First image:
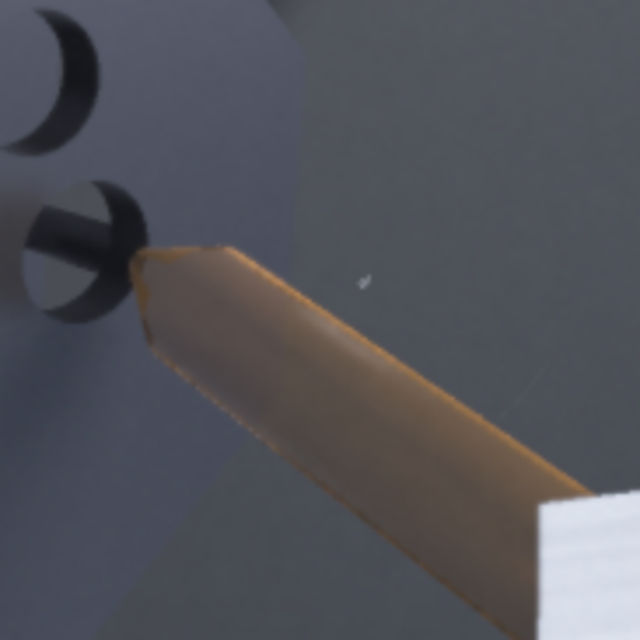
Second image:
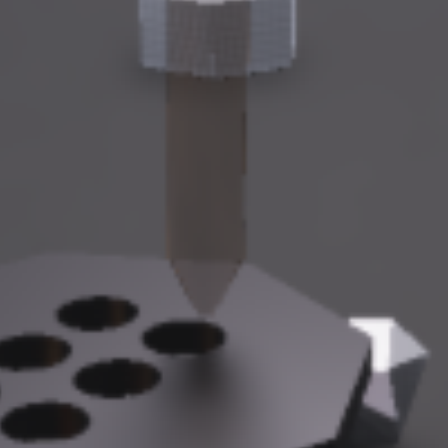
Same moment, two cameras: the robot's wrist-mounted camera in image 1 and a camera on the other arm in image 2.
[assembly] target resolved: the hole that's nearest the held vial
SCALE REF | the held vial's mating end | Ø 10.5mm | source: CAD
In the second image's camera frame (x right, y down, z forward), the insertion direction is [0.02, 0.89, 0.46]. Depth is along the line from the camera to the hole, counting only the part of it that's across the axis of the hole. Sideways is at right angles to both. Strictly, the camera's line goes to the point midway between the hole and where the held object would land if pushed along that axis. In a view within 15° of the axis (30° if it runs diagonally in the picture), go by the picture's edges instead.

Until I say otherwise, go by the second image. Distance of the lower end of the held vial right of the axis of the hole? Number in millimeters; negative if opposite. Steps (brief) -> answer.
Leading end at (205, 311), hole at (184, 337)
Gap along the axis ≈ 3.4 mm
Pushed straight in, it lands at (206, 333)
Its miss has a component of 22.1 px right
Scale that way ≈ 7.03 px/mm
Offset = 22.1 / 7.03 = 3.1 mm
Answer: 3.1
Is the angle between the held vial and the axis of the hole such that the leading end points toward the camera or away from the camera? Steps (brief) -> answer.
If it were straight, the held vial would be seen about 66° from end-on
It's seen about 55° from end-on
Its back end leans 66 - 55 = 11° toward the camera, so its leading end points away from the camera
Answer: Away
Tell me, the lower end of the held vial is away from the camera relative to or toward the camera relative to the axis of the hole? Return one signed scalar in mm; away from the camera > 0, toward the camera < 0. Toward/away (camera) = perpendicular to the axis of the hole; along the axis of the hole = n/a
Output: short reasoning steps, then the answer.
The second image: leading end at (205, 311), hole at (184, 337)
The first image: leading end at (143, 263), hole at (87, 251)
Let g be the gap along the axis, d the offset away from the second image's camera, and s the offset to the right in the second image
s ≈ 3.1 mm
In the second image it looks 3.6 mm out along the axis: 0.91 g + 0.42 d = 3.6
In the first image it looks -0.5 mm across the axis (down is positive): -0.98 d + 0.2 s = -0.5
Solving: g = 3.4 mm, d = 1.1 mm
Answer: 1.1
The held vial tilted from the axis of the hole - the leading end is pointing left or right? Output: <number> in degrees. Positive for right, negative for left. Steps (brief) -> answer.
Leading end at (205, 311)
30 mm back along its center line: (207, 129)
If it were straight, that would be at (199, 111)
The difference has a component of 6.8 px right
At about 7.39 px/mm, that's 6.8 / 7.39 = 0.9 mm
Its back end leans asin(0.9 / 30) = 2° that way, so its leading end points left
Answer: -2
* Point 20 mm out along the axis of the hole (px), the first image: (234, 299)
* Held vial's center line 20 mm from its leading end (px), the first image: (273, 359)
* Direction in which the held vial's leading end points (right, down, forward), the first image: [-0.66, -0.27, 0.70]
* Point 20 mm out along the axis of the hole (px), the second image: (179, 206)
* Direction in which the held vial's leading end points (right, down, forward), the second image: [-0.01, 0.78, 0.63]
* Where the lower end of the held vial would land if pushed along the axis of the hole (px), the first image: (119, 255)
